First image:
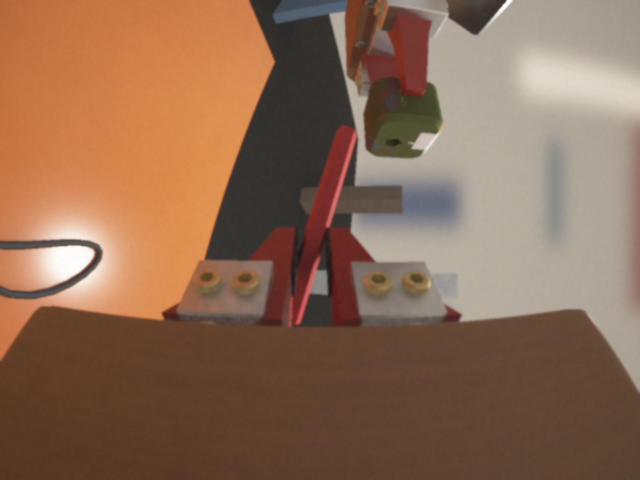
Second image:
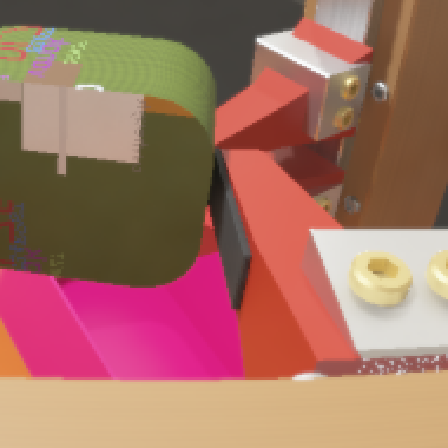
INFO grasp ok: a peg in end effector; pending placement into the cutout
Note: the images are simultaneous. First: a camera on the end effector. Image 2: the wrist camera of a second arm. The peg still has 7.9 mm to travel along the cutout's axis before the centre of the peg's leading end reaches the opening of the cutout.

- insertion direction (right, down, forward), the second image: [-0.20, 0.52, -0.83]
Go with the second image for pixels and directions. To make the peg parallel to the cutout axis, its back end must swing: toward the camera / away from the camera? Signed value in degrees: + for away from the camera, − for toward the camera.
-17
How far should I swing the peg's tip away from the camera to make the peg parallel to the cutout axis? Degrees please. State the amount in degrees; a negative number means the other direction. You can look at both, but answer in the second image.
17
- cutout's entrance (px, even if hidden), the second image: [83, 140]
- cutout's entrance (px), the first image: [393, 142]
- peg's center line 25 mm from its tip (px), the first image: [327, 196]
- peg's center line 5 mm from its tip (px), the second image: [205, 230]
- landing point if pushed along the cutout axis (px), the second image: [203, 268]
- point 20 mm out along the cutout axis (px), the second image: [103, 85]
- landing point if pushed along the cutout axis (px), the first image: [347, 111]
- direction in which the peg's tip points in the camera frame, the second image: [-0.16, 0.27, -0.95]
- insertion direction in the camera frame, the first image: [0.00, -0.99, 0.17]
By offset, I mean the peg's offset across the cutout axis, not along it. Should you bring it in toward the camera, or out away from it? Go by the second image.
In toward the camera
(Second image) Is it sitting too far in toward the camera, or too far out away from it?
Too far out away from it
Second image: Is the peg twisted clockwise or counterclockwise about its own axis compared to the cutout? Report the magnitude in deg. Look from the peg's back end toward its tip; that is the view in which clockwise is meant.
clockwise, 22°
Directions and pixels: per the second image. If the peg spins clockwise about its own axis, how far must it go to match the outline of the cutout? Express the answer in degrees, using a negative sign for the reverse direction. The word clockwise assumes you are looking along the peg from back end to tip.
-22
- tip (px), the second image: [205, 240]
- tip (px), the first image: [347, 130]
